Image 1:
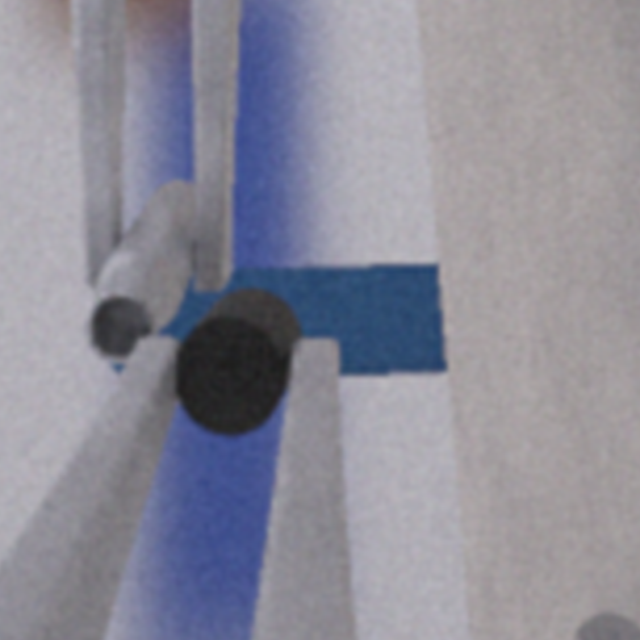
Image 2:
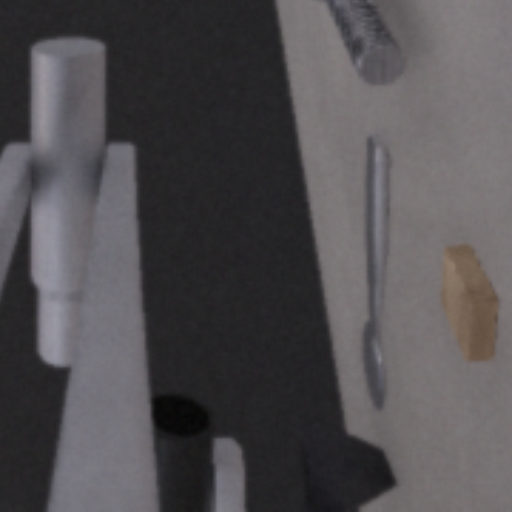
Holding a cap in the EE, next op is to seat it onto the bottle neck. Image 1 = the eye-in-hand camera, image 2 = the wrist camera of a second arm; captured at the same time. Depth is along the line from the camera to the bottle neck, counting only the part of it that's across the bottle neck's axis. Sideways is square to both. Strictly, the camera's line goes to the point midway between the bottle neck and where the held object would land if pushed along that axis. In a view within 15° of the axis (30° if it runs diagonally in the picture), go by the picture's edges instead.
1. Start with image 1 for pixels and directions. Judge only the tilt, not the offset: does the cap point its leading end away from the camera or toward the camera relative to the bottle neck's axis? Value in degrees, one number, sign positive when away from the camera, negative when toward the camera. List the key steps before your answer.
If it were straight, the cap would be seen about 22° from end-on
It's seen about 20° from end-on
Its back end leans 22 - 20 = 2° toward the camera, so its leading end points away from the camera
Answer: 2
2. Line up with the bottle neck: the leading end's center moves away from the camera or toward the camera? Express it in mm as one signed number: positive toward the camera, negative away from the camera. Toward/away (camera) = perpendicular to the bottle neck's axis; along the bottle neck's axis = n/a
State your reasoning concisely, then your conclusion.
Image 1: leading end at x=252, y=341, bottle neck at x=120, y=326
Image 2: leading end at x=177, y=414, bottle neck at x=68, y=347
Let g be the gap along the axis, d the offset away from image 1's camera, and s the offset to the right in image 1
s ≈ 20.6 mm
In image 1 it looks -7.1 mm out along the axis: 0.4 g + 0.91 d - 0.11 s = -7.1
In image 2 it looks 12.9 mm out along the axis: 0.84 g - 0.52 d - 0.14 s = 12.9
Solving: g = 12.2 mm, d = -10.7 mm
Answer: -10.7
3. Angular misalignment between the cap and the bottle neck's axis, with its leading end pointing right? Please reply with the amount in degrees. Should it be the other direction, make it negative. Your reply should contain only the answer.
8
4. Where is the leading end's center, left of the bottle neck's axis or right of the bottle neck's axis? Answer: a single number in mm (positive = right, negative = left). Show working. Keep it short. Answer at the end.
Leading end at x=252, y=341, bottle neck at x=120, y=326
Gap along the axis ≈ 12.1 mm
Pushed straight on, it lands at x=258, y=311
Its miss has a component of 124.3 px right
Scale that way ≈ 6.04 px/mm
Offset = 124.3 / 6.04 = 20.6 mm
Answer: 20.6
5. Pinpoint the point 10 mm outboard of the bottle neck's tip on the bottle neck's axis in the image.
x=106, y=352
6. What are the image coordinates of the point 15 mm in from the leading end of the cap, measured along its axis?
x=230, y=373
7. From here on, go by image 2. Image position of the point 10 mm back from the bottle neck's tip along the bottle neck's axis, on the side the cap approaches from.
x=68, y=395
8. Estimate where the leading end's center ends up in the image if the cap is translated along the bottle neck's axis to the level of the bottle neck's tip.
x=177, y=355
